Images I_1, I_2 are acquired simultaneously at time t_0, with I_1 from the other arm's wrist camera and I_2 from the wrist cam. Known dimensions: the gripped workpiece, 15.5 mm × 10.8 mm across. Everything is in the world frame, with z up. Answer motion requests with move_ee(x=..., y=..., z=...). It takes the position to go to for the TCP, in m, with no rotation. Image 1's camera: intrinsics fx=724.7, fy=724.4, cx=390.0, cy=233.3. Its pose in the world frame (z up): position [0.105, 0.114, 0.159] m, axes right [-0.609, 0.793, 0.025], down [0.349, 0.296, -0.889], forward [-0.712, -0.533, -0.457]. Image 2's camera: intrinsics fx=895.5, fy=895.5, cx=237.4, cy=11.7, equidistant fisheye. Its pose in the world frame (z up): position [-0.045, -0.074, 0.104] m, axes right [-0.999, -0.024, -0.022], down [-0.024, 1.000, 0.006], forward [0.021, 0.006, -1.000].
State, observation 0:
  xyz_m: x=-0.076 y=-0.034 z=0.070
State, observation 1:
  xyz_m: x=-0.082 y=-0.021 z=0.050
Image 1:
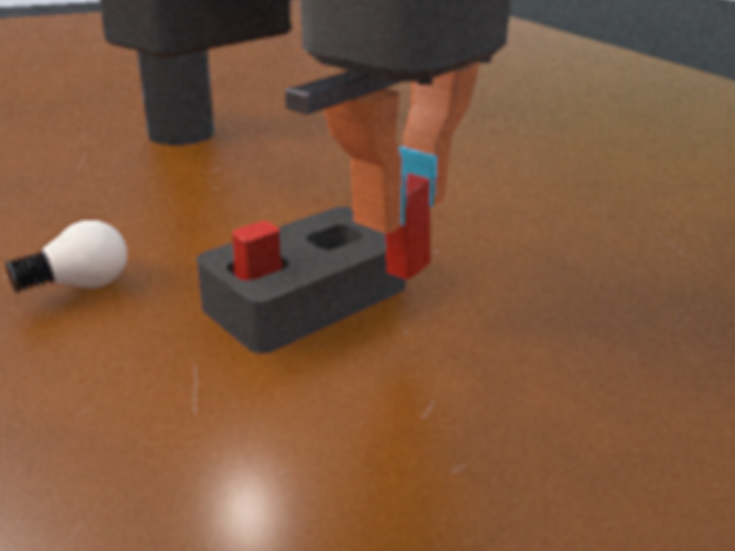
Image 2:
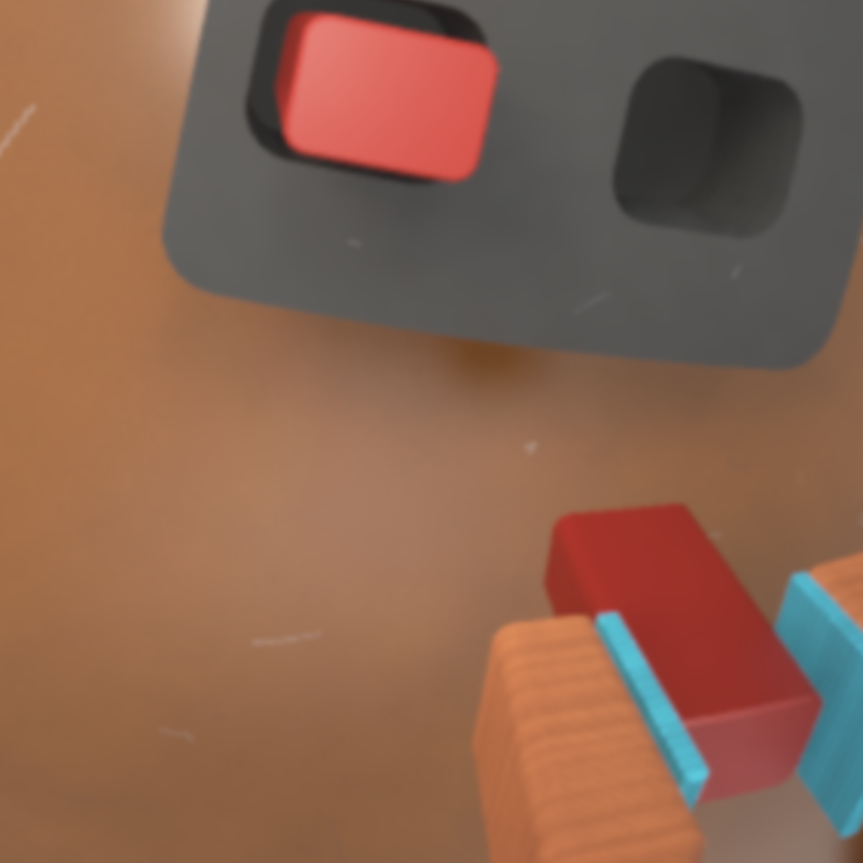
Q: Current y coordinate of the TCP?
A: -0.021 m
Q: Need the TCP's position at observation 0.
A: x=-0.076 y=-0.034 z=0.070
